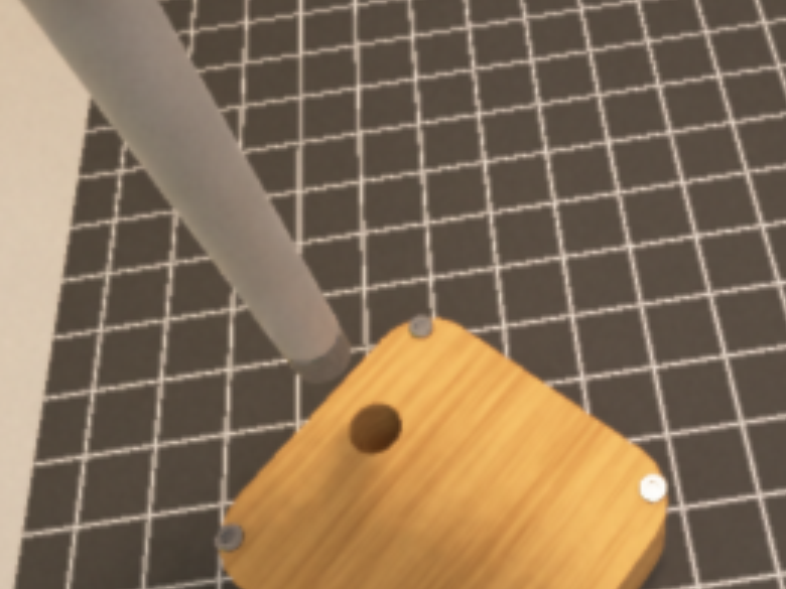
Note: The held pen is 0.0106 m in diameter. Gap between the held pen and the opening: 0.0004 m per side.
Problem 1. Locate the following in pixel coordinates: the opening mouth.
(375, 428)
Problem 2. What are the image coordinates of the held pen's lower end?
(322, 357)
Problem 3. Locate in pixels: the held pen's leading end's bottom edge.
(320, 379)
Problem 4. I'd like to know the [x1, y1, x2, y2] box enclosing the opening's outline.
[348, 403, 402, 454]
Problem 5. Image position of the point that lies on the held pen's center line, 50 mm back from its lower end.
(224, 205)
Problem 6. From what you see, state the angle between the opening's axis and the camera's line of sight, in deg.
26.4 degrees
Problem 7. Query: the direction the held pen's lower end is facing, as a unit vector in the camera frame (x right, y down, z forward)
[0.02, 0.45, 0.89]
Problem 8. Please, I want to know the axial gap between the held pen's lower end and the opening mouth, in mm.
34.8 mm
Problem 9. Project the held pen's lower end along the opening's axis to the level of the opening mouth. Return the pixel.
(373, 427)
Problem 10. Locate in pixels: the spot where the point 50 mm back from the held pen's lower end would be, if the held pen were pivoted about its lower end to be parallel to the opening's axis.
(204, 194)
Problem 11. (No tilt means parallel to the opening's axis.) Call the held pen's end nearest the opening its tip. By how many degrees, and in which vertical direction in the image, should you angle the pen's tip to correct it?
2.1° down
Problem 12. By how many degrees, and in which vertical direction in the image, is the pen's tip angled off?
2.1° up
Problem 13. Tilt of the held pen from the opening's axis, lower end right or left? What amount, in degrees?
Left, 3.4 degrees
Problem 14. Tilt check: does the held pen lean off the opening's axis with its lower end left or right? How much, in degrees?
Left, 3.4 degrees
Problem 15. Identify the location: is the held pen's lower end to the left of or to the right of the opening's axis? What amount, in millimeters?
Left, 0.3 mm
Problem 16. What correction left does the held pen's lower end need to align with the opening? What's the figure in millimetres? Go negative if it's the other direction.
-0.3
